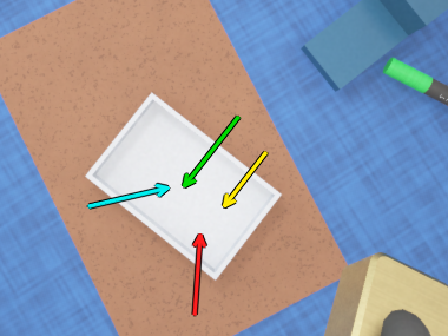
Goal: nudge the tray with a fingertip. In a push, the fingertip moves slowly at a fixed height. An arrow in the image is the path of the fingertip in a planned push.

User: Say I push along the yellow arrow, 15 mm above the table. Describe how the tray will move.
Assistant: It slides, and turns clockwise by about 20° (seen from above).
